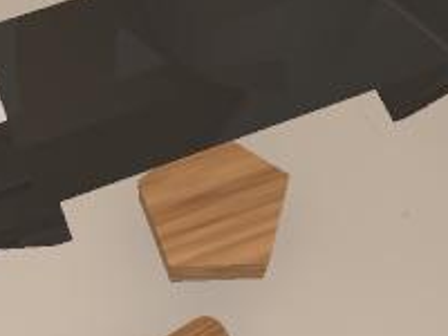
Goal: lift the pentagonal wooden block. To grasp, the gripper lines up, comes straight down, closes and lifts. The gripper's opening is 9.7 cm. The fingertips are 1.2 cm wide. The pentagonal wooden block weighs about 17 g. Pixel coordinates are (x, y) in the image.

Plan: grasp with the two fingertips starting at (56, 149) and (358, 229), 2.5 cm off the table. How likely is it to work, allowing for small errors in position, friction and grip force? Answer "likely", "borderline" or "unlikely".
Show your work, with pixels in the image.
Way in: clear.
Between the pads: nothing. They close 0.7 cm short of it.
Answer: unlikely
